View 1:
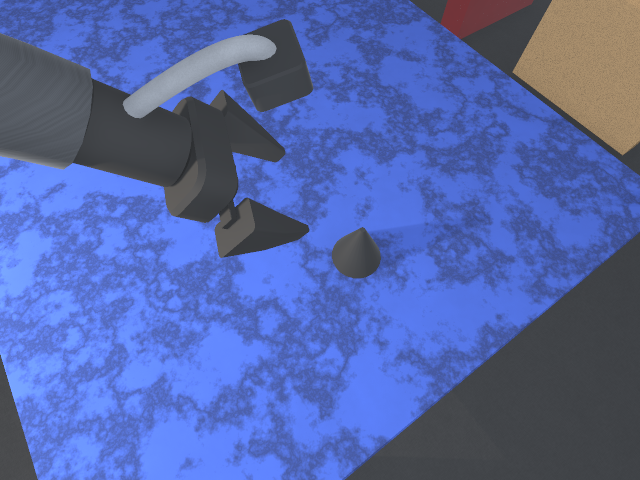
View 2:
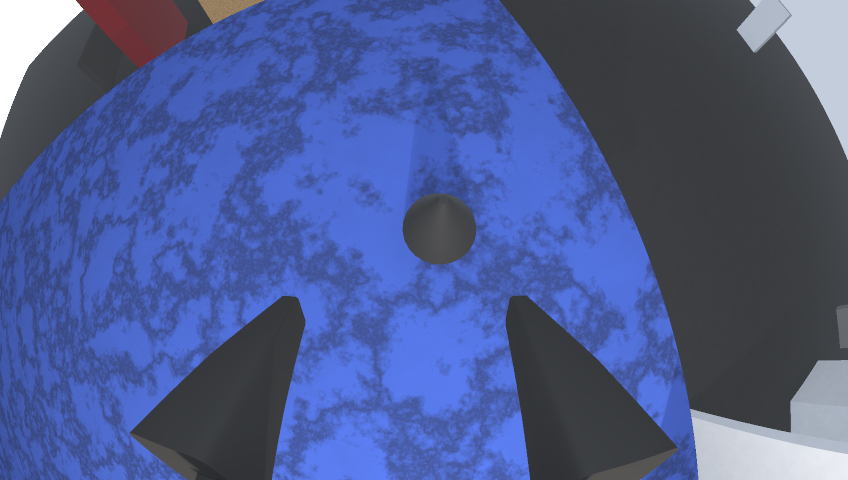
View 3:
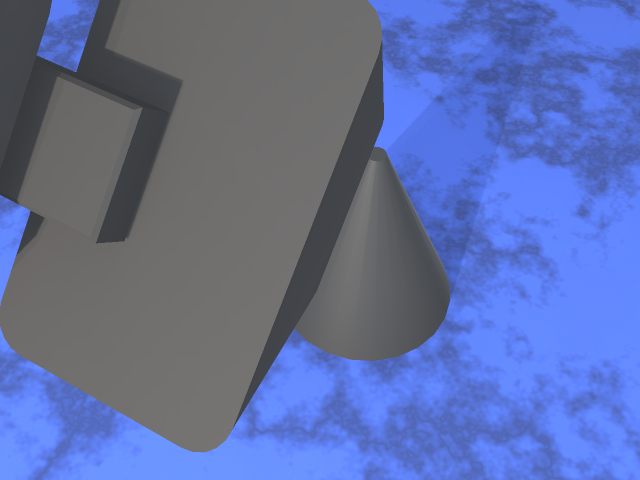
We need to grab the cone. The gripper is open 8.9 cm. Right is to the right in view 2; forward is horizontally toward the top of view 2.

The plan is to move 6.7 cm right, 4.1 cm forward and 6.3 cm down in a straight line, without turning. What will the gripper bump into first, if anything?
Nothing
